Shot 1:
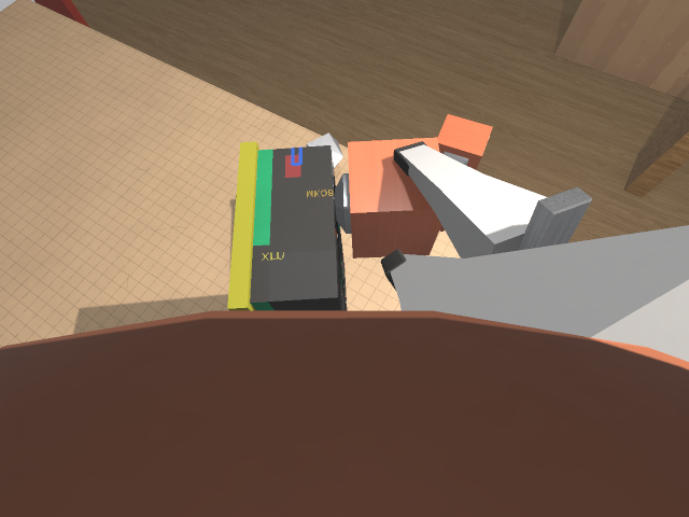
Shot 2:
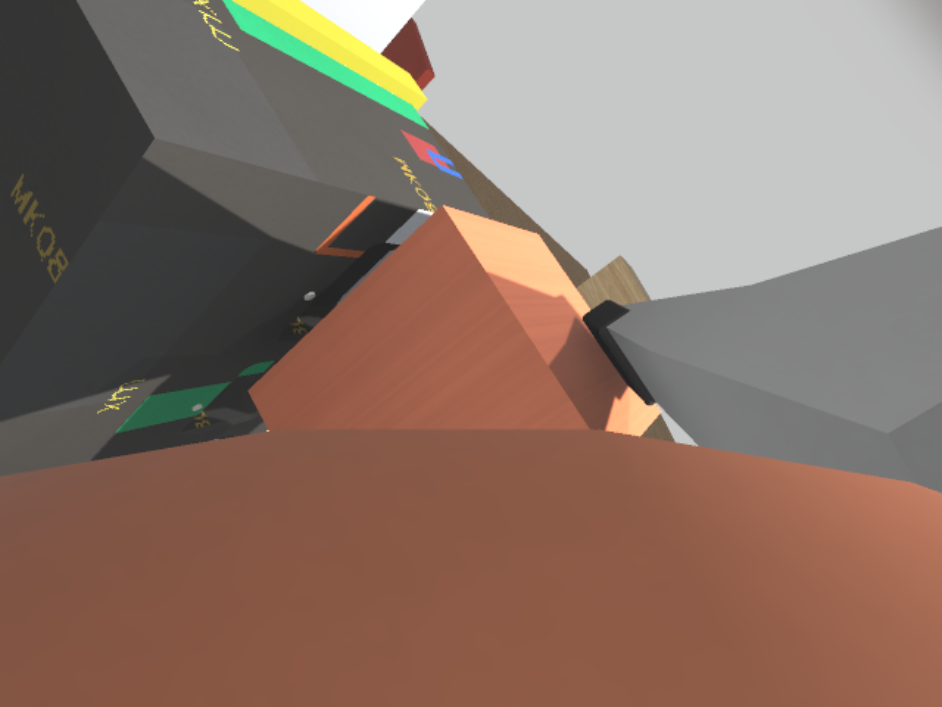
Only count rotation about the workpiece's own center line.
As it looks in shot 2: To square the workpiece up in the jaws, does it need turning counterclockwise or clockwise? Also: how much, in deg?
clockwise, 18°
